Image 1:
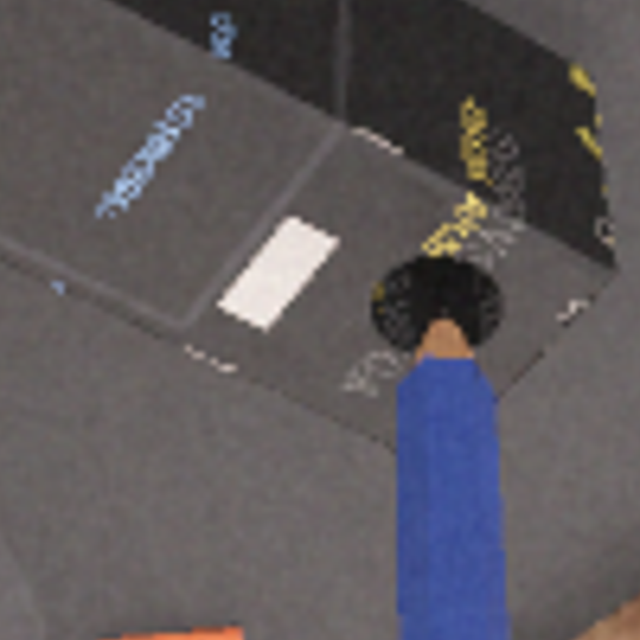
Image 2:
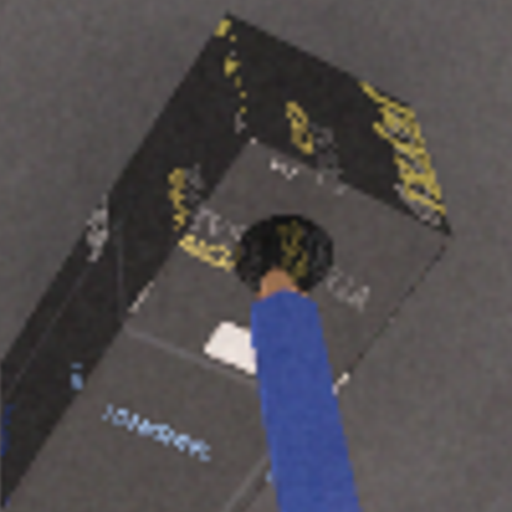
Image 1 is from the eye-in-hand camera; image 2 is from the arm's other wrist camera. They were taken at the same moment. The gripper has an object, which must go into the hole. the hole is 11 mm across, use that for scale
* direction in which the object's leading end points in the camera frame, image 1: [0.00, -0.78, 0.63]
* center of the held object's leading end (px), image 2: (273, 265)
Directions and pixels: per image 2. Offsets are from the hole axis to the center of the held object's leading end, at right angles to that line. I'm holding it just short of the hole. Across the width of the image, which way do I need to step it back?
To the right.
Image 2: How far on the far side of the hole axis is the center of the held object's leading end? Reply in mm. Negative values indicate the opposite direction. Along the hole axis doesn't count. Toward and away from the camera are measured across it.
-0.6
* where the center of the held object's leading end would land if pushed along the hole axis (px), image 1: (441, 294)
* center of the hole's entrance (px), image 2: (283, 256)
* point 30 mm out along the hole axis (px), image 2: (317, 426)
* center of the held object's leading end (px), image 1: (442, 311)
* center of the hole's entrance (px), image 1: (436, 307)
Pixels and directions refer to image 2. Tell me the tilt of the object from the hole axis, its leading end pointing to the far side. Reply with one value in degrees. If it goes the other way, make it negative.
0.0
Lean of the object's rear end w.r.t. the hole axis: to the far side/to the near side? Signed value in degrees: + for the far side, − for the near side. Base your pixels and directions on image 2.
0.0
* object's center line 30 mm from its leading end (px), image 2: (305, 439)
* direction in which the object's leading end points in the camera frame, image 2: [-0.16, -0.66, 0.74]
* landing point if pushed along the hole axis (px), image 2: (271, 254)
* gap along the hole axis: 2.2 mm
